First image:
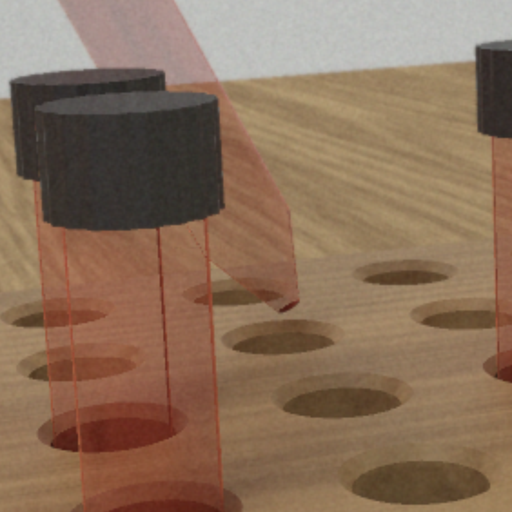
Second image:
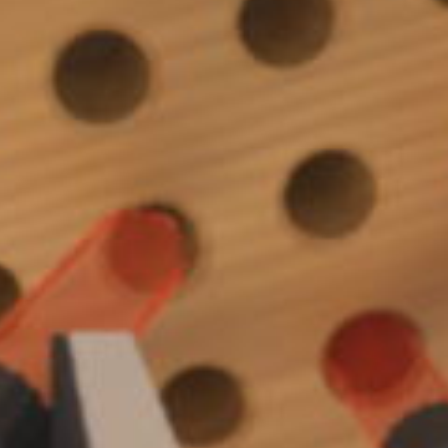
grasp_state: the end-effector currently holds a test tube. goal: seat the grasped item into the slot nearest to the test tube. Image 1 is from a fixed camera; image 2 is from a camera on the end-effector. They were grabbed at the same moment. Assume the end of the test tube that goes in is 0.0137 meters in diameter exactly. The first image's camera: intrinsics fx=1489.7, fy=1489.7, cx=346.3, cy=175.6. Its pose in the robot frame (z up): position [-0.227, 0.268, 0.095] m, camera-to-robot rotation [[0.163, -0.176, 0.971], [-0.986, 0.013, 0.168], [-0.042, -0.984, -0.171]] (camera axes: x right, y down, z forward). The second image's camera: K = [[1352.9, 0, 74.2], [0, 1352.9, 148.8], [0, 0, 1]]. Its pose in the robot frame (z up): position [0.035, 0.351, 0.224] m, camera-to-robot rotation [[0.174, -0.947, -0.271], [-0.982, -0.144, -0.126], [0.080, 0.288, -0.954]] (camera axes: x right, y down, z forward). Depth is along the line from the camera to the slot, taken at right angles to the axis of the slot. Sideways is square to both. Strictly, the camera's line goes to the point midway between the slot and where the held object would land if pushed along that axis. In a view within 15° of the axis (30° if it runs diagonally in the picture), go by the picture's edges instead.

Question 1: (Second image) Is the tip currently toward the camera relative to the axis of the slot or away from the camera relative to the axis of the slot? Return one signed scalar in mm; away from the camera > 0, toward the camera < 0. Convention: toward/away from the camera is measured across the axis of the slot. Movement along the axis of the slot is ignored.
-5

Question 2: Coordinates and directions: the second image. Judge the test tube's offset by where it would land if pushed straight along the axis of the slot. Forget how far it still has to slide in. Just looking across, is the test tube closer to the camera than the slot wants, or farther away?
closer
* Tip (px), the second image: (163, 225)

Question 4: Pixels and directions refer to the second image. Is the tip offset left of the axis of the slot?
No

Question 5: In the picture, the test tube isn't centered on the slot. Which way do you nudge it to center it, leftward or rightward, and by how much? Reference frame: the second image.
Leftward, 3 mm
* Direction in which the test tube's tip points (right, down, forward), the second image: [0.36, -0.29, 0.89]
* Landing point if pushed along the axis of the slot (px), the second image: (160, 218)
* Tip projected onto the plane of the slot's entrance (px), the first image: (289, 325)
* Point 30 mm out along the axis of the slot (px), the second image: (187, 337)
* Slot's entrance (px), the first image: (283, 336)
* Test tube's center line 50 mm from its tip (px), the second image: (30, 376)

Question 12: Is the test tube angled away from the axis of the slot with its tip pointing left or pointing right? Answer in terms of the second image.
Right

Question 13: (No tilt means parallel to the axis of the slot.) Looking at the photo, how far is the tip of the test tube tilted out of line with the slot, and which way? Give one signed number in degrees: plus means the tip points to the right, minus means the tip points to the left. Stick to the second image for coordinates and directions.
24°
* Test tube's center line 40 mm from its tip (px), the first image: (149, 58)
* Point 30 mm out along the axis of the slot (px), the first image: (272, 121)
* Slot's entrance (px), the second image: (154, 252)
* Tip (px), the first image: (288, 307)

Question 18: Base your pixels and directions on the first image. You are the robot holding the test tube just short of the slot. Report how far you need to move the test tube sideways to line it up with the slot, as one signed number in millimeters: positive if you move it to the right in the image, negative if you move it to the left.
-1 mm

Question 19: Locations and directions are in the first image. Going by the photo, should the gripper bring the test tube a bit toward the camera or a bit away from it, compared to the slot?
A bit toward the camera, 5 mm.

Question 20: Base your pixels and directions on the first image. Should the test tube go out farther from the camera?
No
